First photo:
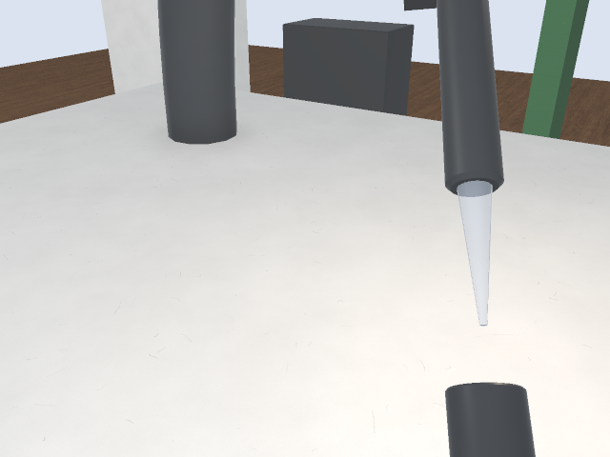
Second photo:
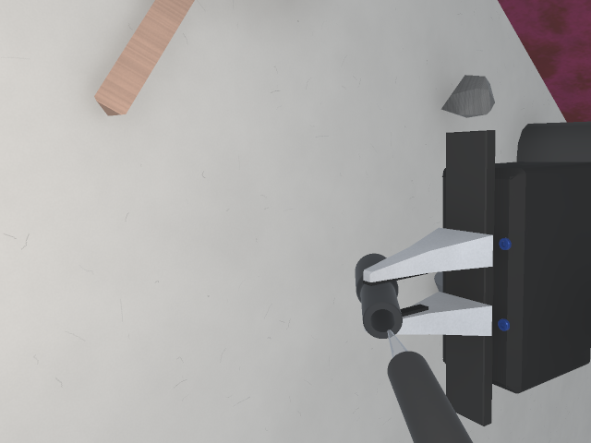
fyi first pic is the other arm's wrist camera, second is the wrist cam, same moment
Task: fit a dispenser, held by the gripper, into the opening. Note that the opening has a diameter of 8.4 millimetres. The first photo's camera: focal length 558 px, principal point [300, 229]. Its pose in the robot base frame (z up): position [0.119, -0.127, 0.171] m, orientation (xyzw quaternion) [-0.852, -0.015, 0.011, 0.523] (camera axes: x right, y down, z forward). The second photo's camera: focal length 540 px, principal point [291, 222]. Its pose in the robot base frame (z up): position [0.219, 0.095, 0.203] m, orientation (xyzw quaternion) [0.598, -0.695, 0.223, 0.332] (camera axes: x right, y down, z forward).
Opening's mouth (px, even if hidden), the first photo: [484, 389]
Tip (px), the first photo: [483, 325]
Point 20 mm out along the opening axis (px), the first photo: [473, 281]
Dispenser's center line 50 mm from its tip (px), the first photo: [467, 89]
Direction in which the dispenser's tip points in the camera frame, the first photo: [-0.05, 0.94, -0.34]
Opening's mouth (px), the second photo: [382, 320]
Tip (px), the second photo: [389, 331]
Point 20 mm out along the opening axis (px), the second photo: [386, 344]
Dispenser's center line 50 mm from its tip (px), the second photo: [427, 412]
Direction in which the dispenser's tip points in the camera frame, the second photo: [0.00, -0.17, 0.98]
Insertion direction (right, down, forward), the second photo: [0.10, -0.19, 0.98]
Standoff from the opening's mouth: 11.1 mm
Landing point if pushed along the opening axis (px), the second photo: [387, 319]
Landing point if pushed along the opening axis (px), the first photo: [490, 387]
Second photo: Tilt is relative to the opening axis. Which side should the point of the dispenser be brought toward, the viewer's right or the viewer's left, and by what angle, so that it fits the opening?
The viewer's right, 5.8°
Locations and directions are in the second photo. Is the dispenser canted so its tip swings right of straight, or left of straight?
Left
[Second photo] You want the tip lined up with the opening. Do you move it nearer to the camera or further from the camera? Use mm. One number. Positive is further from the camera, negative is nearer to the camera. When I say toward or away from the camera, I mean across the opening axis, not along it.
0.3
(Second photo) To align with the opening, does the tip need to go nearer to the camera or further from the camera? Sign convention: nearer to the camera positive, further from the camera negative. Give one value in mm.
-0.3
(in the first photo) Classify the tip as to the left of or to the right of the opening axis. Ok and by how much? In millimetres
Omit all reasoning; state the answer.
Right, 0.9 mm
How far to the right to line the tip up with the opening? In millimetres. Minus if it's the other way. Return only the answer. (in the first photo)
-0.9
